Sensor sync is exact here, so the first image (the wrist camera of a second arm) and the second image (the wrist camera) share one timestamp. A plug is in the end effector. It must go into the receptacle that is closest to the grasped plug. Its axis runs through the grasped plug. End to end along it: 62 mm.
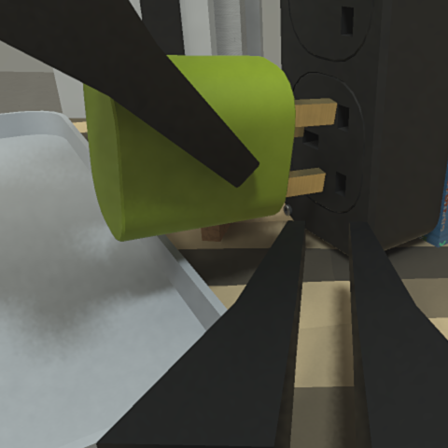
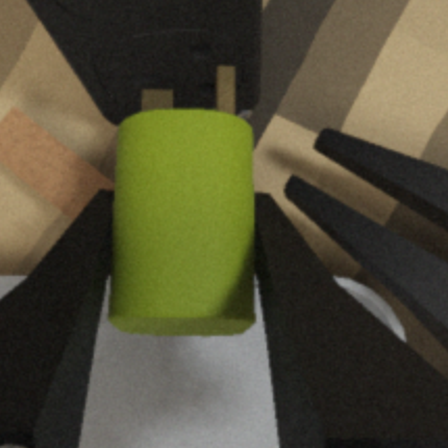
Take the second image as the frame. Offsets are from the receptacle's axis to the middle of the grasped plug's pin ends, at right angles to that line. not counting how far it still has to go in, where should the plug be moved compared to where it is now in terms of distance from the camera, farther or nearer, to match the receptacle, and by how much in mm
farther, 6.4 mm
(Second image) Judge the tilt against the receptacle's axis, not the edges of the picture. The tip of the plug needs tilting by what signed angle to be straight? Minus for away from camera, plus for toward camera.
+3°
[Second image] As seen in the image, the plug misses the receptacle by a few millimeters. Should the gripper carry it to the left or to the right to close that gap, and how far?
To the left, 3.7 mm
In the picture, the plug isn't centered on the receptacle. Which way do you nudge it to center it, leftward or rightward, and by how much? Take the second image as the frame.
Leftward, 3.7 mm
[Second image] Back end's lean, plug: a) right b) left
b
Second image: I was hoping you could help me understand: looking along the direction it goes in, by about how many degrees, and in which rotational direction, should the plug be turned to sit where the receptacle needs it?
8° counterclockwise
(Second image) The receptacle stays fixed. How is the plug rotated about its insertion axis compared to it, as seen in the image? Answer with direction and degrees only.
clockwise 8 degrees
